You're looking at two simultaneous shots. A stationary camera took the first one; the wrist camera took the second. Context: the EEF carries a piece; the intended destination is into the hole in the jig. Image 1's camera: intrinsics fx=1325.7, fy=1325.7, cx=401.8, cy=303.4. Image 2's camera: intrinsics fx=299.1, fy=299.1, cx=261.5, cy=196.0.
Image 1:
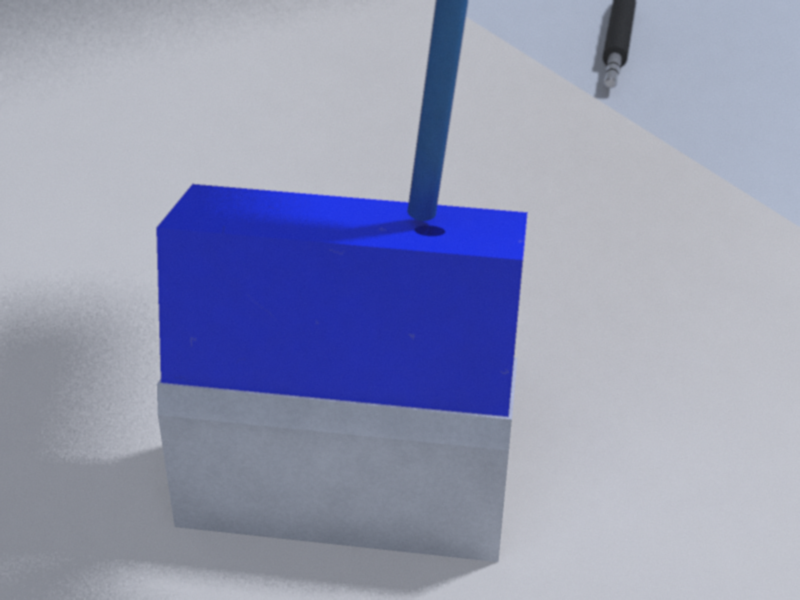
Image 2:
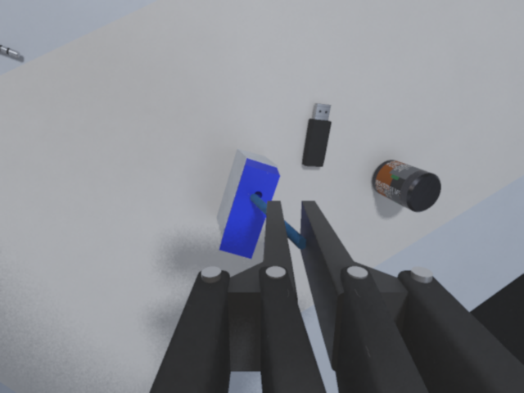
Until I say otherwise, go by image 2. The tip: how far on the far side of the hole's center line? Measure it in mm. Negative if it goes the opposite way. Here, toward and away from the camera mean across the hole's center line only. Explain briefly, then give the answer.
Image 2: tip at (253, 197), hole at (258, 195)
Image 1: tip at (421, 212), hole at (429, 230)
Let g be the gap along the axis, d the offset away from image 2's camera, and s the offset to the right in image 2
s ≈ -2.8 mm
In image 2 it looks 1.3 mm out along the axis: 0.27 g + 0.96 d + 0.03 s = 1.3
In image 1 it looks 2.9 mm out along the axis: 0.94 g - 0.09 d - 0.34 s = 2.9
Solving: g = 2.2 mm, d = 0.8 mm
=> 0.8
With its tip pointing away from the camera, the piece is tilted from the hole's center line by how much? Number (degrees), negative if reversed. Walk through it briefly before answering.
Tip at (253, 197)
50 mm back along its center line: (283, 226)
If it were straight, that would be at (253, 228)
The difference has a component of 0.5 px closer to the camera
At about 2.09 px/mm, that's 0.5 / 2.09 = 0.2 mm
Its tail end leans asin(0.2 / 50) = 0° that way
=> 0
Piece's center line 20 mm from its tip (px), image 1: (436, 106)
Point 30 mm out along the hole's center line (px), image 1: (440, 46)
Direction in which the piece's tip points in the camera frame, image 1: [-0.11, 0.77, 0.63]
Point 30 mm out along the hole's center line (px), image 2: (258, 210)
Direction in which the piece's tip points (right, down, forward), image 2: [-0.30, -0.26, 0.92]
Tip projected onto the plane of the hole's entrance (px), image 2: (253, 196)
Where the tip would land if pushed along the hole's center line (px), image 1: (420, 224)
